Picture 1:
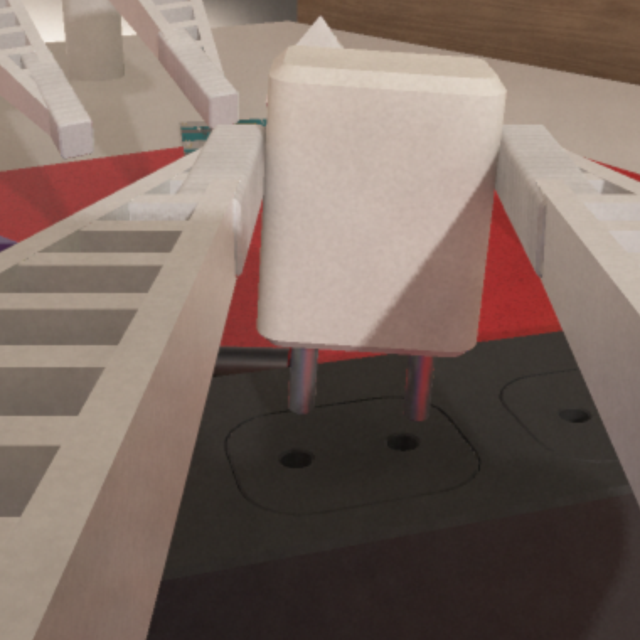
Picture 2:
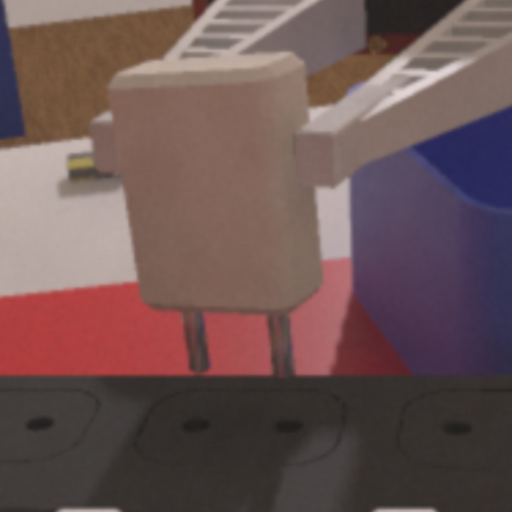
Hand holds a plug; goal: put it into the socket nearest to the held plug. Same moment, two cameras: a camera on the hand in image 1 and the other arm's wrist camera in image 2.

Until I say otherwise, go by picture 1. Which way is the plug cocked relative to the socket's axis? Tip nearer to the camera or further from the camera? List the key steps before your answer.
Tip at (358, 412)
50 mm back along its center line: (382, 121)
If it were straight, that would be at (359, 116)
The difference has a component of 3.6 px nearer to the camera
At about 1.44 px/mm, that's 3.6 / 1.44 = 2.5 mm
Its rear end leans asin(2.5 / 50) = 3° that way, so its tip points further from the camera
Final answer: Further
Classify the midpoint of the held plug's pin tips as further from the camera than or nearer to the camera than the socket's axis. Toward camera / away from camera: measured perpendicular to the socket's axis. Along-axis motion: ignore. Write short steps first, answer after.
Picture 1: tip at (358, 412), socket at (350, 449)
Picture 2: tip at (241, 373), socket at (241, 425)
Let g be the gap along the axis, d the offset away from picture 1's camera, and s the offset to the right in picture 1
s ≈ 1.3 mm
In picture 1 it looks 5.9 mm out along the axis: 0.86 g + 0.51 d = 5.9
In picture 2 it looks 10.3 mm out along the axis: 0.89 g - 0.4 d + 0.22 s = 10.3
Solving: g = 9.4 mm, d = -4.2 mm
Final answer: Nearer
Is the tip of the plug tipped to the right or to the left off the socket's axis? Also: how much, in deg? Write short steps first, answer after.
Tip at (358, 412)
50 mm back along its center line: (382, 121)
If it were straight, that would be at (359, 116)
The difference has a component of 23.3 px to the right
At about 6.61 px/mm, that's 23.3 / 6.61 = 3.5 mm
Its rear end leans asin(3.5 / 50) = 4° that way, so its tip points to the left
Final answer: 4 degrees left
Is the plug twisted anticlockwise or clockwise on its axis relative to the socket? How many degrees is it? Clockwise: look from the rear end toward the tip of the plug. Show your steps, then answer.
Across its tip, its midline runs from (288, 408) to (428, 417)
Matched to the socket, that would run from (290, 419) to (424, 406)
So it's rolled about 17° clockwise
Final answer: 17 degrees clockwise
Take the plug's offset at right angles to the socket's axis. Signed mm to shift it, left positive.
1.3 mm
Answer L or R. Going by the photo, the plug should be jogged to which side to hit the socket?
L
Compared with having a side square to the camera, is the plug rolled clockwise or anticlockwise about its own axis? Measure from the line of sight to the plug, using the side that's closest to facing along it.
Anticlockwise
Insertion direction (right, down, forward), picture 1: [0.00, 0.97, 0.26]
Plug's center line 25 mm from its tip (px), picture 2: (226, 251)
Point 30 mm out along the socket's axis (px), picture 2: (229, 284)
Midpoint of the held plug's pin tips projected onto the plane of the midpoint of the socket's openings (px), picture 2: (245, 415)
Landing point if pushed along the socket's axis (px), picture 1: (358, 463)
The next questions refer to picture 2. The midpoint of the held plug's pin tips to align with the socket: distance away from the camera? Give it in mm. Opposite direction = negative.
-4.4
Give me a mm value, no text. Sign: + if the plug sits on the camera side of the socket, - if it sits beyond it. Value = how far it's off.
-4.4
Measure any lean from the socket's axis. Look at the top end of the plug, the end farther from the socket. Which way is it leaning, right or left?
Left
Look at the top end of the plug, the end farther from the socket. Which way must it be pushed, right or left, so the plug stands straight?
Right
